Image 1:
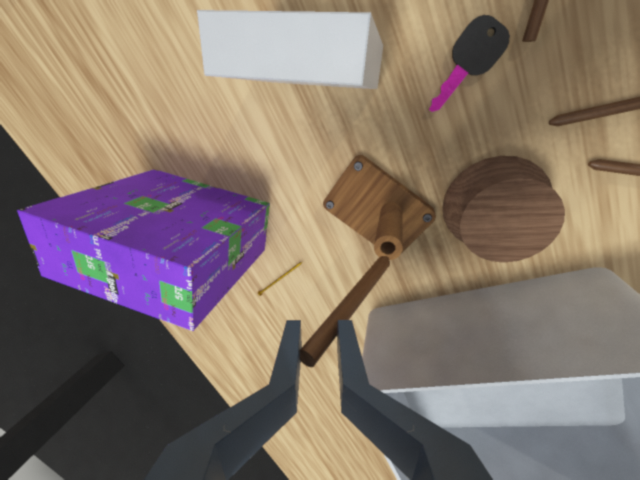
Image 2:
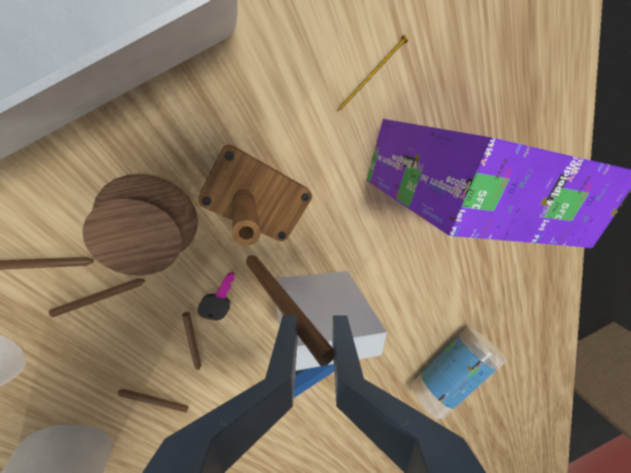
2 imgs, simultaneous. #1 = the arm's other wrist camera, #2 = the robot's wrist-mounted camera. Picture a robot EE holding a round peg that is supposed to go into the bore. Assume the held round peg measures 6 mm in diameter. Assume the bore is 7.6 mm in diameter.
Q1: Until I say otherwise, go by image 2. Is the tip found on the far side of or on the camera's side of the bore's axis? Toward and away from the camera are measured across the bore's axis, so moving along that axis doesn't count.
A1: far side

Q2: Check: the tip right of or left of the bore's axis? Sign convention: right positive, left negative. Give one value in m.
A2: +0.0005

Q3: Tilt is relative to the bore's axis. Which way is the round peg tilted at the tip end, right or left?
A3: Left

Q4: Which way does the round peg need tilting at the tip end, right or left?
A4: Right
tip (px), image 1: [386, 258]
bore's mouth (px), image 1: [387, 248]
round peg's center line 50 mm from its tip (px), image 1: [332, 325]
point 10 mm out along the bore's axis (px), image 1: [387, 257]
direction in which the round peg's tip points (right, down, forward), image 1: [0.52, -0.39, 0.76]
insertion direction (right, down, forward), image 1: [0.25, -0.45, 0.86]
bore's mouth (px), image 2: [246, 233]
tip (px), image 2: [249, 257]
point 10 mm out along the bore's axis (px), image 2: [247, 242]
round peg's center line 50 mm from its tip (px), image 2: [301, 324]
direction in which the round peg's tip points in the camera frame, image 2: [-0.52, -0.40, 0.75]
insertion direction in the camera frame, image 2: [-0.25, -0.45, 0.86]
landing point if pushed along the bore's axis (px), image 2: [248, 240]
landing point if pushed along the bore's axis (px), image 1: [388, 241]
